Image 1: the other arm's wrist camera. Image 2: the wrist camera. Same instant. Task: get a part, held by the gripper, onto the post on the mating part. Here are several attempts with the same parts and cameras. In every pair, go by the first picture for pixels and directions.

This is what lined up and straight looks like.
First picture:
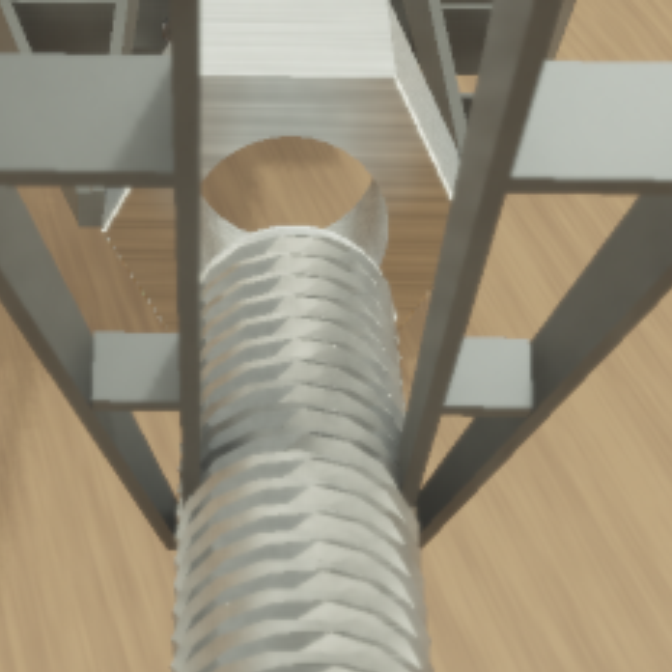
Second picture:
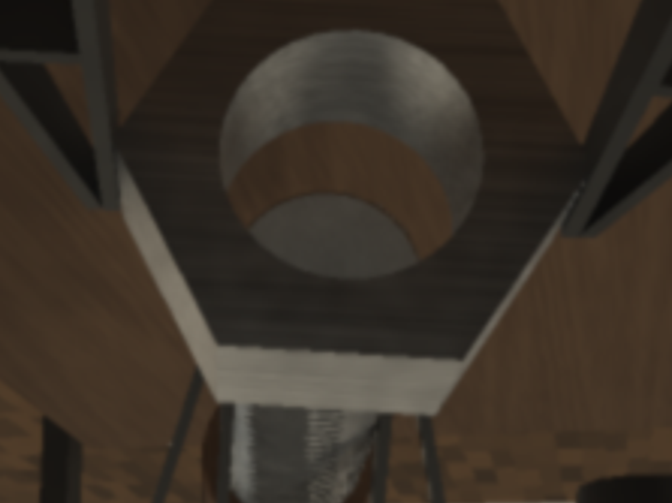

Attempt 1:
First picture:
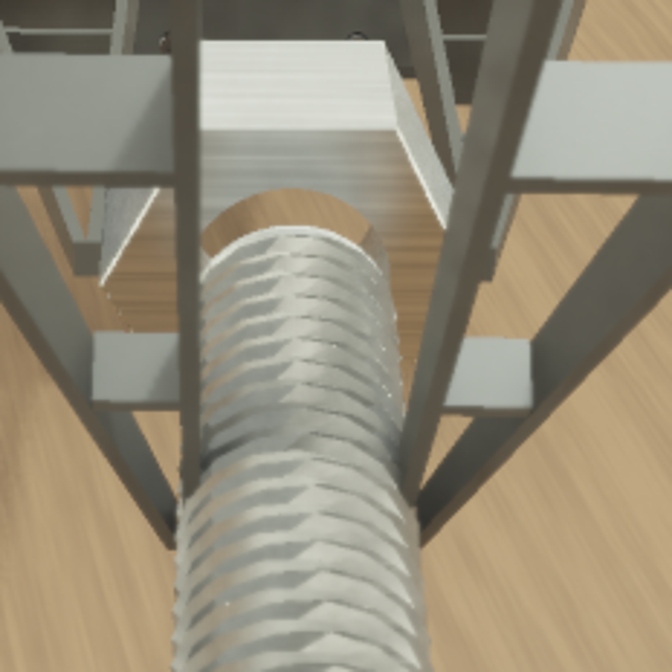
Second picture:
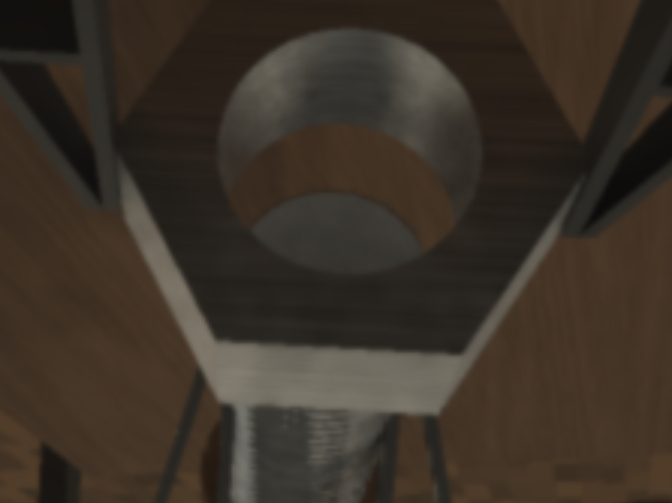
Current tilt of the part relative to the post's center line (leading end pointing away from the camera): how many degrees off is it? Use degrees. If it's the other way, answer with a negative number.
0
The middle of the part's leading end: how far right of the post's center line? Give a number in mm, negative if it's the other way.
0
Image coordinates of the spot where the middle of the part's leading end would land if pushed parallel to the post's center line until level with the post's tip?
(288, 335)
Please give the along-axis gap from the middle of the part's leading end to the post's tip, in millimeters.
10 mm

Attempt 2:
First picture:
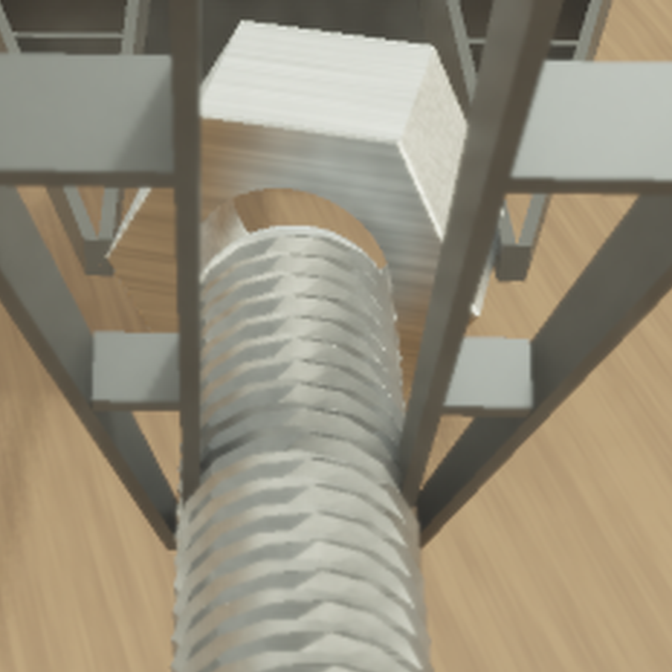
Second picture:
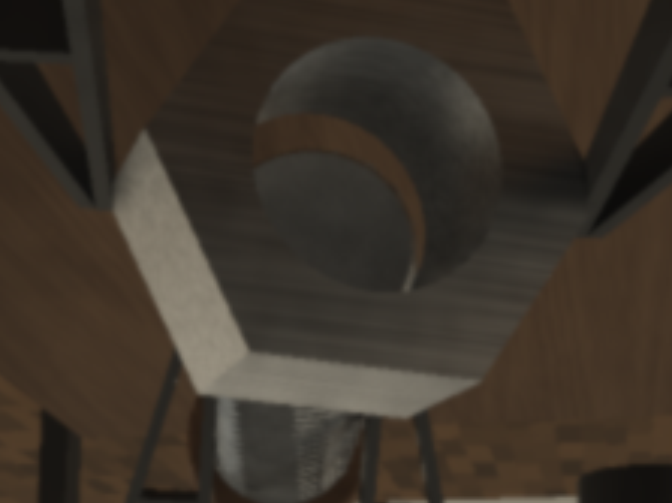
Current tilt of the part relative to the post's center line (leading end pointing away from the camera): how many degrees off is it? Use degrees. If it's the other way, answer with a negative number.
2
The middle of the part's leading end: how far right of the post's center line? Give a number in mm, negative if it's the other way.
0
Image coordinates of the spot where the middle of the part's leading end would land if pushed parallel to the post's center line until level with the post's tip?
(289, 318)
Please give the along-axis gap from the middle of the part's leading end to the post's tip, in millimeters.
6 mm

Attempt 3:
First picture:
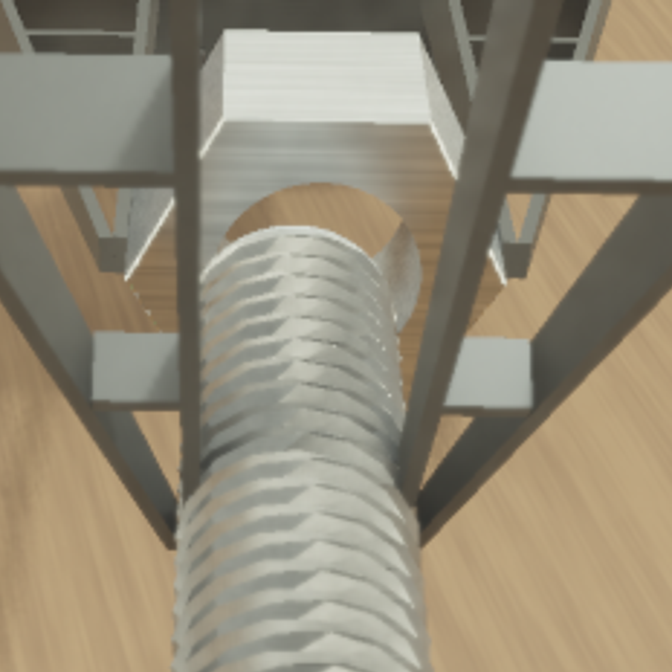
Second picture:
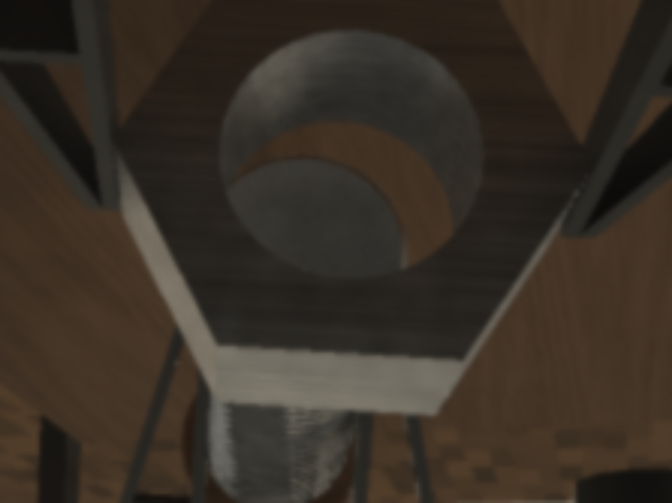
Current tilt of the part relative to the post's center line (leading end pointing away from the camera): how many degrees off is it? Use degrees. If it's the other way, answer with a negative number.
0
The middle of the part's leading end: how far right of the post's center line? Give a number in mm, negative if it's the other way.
3
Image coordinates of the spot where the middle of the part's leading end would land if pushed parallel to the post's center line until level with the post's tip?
(317, 318)
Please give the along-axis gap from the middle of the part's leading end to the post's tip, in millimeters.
7 mm

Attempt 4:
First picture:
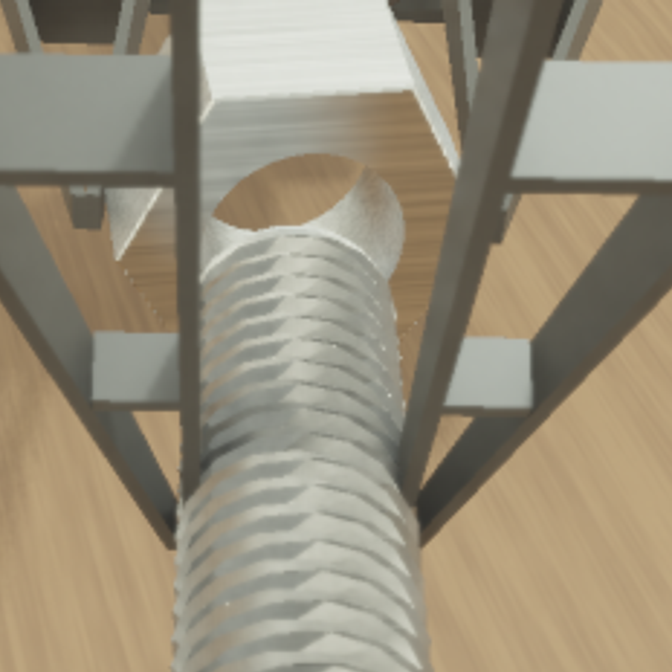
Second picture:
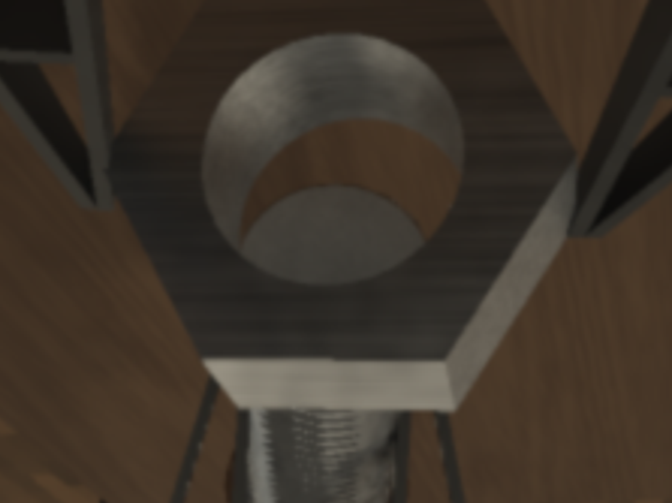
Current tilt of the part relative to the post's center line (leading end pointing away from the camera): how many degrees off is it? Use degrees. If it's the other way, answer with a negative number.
6
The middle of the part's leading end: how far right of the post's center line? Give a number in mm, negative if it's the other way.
2
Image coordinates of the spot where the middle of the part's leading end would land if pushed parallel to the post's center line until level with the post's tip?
(305, 313)
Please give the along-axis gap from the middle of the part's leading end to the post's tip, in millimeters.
14 mm
